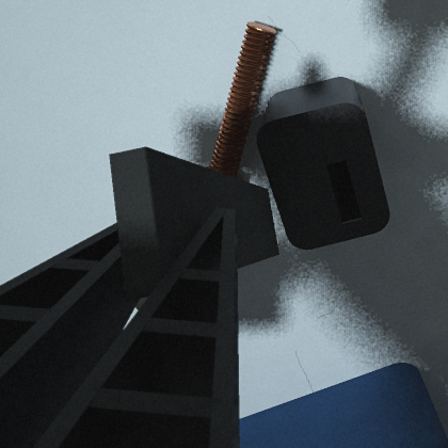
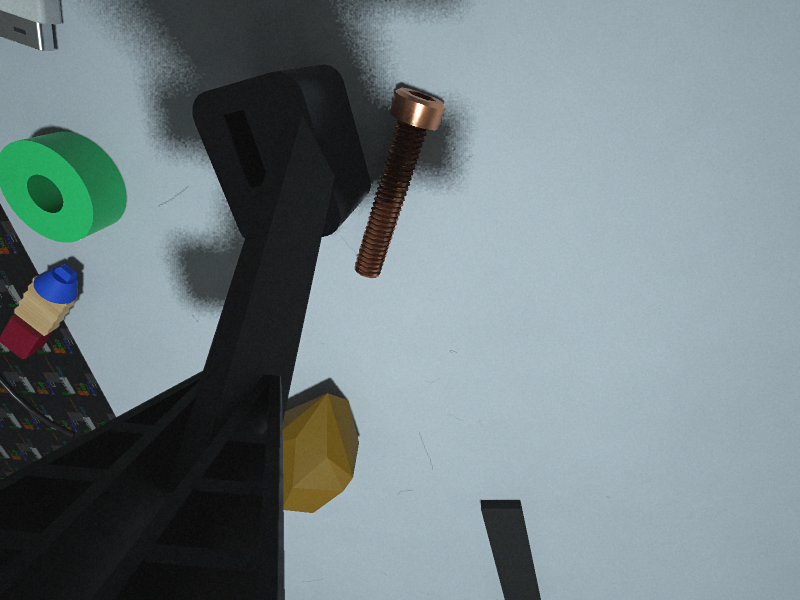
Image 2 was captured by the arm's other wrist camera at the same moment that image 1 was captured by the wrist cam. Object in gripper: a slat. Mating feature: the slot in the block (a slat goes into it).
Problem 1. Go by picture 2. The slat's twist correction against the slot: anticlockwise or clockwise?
The twist correction is anticlockwise.
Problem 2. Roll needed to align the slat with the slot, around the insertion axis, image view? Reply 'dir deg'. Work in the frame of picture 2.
ccw 2
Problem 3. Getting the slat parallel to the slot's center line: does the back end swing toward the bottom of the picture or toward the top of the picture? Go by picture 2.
up
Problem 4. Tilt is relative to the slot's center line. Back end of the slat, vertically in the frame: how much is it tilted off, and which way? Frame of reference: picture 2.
29°, down
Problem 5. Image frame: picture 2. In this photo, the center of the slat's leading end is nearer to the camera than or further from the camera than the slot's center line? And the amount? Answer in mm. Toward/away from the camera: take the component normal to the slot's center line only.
26.8 mm nearer
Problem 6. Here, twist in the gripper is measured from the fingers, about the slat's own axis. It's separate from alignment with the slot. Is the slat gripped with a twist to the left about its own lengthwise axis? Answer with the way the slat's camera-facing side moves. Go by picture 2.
yes
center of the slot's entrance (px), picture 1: [344, 192]
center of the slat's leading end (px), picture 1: [265, 223]
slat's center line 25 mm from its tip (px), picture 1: [247, 223]
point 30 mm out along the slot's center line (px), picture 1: [349, 235]
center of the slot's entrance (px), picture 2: [246, 150]
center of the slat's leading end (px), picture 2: [310, 148]
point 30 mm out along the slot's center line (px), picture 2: [194, 173]
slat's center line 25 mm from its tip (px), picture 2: [293, 214]
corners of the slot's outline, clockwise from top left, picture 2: [222, 115], [242, 109], [269, 183], [250, 187]
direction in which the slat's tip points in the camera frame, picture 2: [0.08, -0.85, 0.52]
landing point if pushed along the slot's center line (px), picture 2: [325, 140]
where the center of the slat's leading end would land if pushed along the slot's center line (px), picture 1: [268, 205]
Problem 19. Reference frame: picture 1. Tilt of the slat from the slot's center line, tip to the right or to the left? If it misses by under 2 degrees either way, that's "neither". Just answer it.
right
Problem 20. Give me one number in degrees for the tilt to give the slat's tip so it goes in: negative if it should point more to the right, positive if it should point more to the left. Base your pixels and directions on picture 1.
+7°
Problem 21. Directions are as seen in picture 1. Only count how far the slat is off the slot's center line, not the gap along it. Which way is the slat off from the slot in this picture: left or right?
left
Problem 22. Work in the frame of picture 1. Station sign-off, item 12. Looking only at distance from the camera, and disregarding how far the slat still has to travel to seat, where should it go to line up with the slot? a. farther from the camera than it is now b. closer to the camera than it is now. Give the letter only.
b
